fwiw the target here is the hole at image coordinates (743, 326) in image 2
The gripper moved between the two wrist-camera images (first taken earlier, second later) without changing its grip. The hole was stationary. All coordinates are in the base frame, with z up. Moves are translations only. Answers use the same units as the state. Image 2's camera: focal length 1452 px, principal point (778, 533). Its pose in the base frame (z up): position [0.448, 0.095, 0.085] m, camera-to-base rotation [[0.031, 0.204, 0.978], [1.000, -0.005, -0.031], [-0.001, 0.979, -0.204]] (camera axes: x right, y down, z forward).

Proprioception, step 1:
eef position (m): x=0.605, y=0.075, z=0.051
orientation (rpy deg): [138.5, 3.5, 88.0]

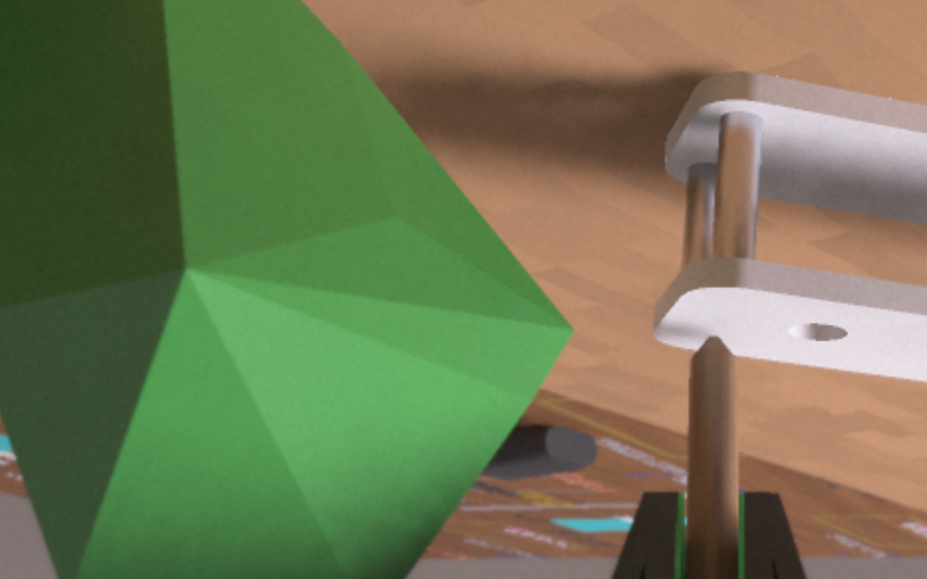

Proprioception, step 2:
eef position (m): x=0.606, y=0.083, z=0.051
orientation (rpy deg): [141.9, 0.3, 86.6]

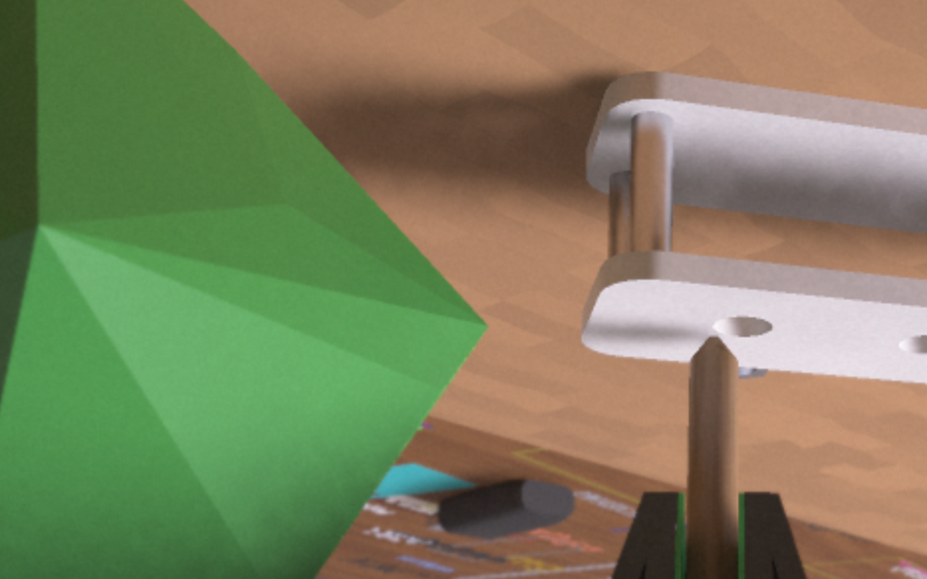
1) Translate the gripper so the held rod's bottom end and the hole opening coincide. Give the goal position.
x=0.603, y=0.087, z=0.051
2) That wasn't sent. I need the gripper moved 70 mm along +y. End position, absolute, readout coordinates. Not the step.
x=0.606, y=0.153, z=0.051
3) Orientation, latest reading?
[141.9, 0.3, 86.6]
